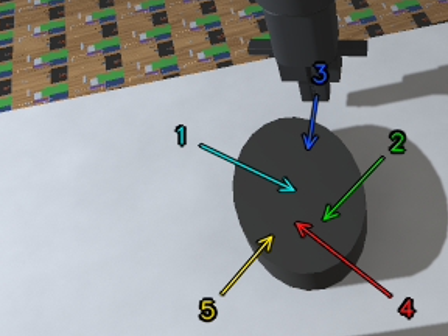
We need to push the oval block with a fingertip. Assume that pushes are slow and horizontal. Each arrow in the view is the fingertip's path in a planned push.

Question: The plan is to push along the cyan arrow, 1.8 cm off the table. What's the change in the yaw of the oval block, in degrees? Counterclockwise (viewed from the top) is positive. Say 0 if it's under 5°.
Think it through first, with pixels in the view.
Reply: The push goes from [200, 145] to [293, 189].
In the view, it goes mostly right.
The center of mass is at [300, 197]. Projected to the push's height, it's at [299, 192].
The push's line passes through the center of mass.
Pushing right, through the center of mass, slides it with almost no turn.
Answer: 0
